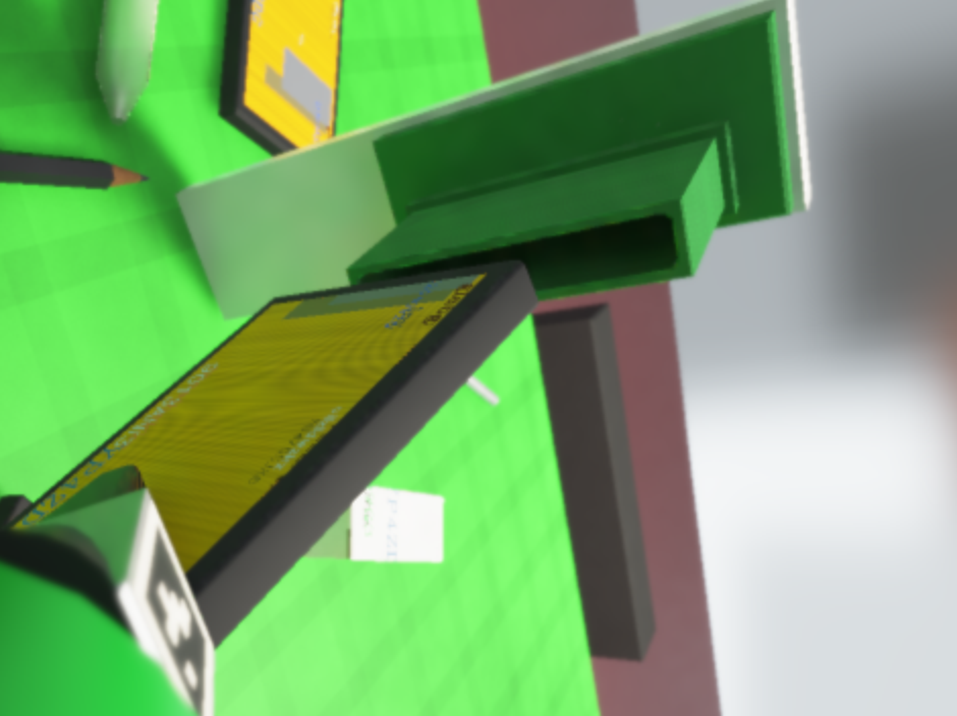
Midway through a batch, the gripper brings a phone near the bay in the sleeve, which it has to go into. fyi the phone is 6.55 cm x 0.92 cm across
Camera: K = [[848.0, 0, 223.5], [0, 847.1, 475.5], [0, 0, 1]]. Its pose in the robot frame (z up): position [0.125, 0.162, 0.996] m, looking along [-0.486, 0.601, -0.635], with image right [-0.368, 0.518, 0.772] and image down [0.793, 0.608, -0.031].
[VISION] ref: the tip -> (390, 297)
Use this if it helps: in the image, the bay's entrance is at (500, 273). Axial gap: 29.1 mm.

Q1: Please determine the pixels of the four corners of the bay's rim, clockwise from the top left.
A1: (355, 277), (670, 212), (678, 268), (369, 320)

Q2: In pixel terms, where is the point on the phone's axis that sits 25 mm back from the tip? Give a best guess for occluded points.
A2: (310, 371)

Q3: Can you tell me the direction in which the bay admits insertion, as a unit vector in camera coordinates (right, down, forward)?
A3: [0.53, -0.53, 0.67]

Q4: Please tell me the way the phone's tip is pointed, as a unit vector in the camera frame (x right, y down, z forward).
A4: [0.66, -0.63, 0.41]

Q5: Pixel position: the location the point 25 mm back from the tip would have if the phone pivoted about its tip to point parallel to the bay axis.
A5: (333, 352)

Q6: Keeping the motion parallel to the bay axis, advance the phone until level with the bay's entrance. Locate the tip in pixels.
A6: (442, 246)

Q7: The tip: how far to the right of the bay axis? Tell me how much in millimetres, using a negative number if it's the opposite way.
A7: -13

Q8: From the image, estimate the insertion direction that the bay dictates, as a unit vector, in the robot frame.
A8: [-0.94, 0.35, 0.00]

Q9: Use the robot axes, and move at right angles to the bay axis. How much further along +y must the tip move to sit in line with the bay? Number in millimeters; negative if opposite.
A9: 8

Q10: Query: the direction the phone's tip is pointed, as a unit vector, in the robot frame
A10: [-0.94, 0.21, 0.27]

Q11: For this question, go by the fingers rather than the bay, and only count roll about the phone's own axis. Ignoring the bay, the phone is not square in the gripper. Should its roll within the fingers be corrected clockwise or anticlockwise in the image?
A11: Clockwise

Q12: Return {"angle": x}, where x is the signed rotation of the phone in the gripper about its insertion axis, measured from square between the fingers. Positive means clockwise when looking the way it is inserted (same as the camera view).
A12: {"angle": -2}

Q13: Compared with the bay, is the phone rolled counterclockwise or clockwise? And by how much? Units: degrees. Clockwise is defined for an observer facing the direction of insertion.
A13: Counterclockwise, 4 deg

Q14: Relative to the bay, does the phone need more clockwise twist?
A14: Yes.

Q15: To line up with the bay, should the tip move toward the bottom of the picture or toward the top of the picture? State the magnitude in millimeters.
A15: Down, 3 mm

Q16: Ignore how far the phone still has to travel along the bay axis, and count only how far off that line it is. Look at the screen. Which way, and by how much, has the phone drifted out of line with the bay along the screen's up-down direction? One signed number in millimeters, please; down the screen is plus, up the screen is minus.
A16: -3 mm

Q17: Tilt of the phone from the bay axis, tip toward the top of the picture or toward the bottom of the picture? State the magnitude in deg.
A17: Up, 14 deg

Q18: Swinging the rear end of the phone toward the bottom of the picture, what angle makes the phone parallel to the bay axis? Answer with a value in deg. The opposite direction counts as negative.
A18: -14

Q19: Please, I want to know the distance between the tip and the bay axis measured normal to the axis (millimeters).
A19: 14 mm

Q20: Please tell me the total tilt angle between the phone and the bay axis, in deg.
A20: 18 deg
